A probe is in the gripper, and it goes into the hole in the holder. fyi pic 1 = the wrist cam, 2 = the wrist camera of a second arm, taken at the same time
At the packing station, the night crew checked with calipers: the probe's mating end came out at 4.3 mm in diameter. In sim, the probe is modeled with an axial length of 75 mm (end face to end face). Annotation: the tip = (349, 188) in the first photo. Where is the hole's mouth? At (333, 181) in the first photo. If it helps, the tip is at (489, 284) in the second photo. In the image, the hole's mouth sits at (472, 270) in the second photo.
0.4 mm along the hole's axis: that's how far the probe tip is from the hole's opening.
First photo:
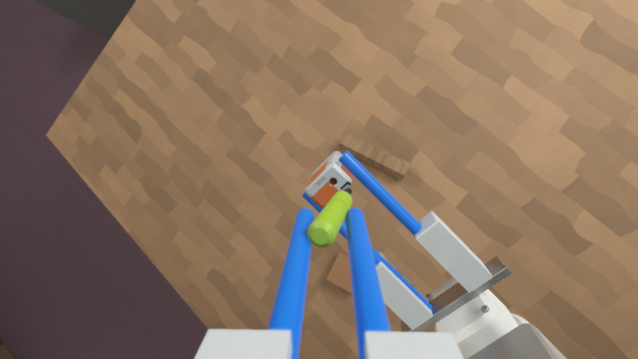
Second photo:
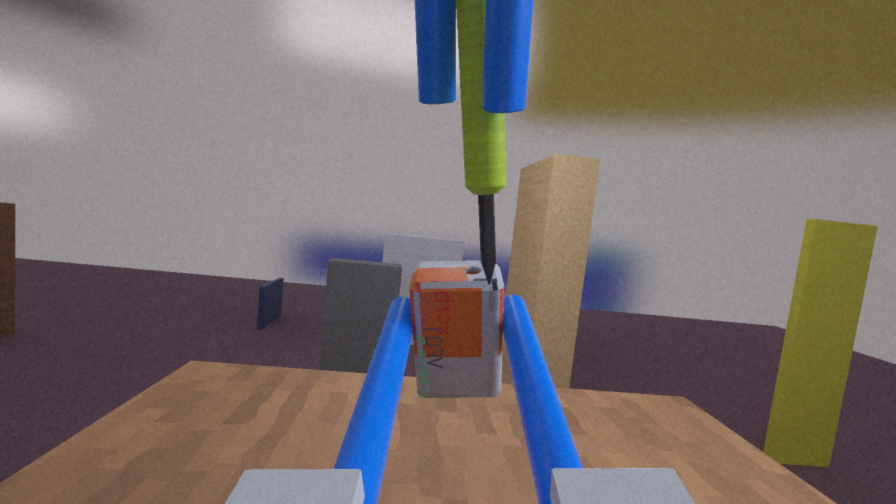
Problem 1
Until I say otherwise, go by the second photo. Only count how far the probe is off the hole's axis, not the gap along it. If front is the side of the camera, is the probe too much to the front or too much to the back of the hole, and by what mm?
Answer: Too much to the front, 10 mm.

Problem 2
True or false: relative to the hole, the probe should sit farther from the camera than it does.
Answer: True

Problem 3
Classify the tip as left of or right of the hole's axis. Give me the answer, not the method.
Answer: right

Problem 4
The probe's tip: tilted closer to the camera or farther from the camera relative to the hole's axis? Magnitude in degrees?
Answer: 9 deg closer

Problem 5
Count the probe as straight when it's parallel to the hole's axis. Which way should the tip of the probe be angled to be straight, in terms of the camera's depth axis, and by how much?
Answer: Away from the camera, 9°
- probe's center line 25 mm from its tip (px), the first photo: (343, 199)
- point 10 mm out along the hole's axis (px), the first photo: (331, 186)
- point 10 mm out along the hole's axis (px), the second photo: (471, 239)
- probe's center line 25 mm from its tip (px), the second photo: (485, 193)
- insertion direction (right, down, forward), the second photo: [0.03, 0.92, 0.38]
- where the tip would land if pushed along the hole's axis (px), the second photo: (489, 285)
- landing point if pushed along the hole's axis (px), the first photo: (349, 188)
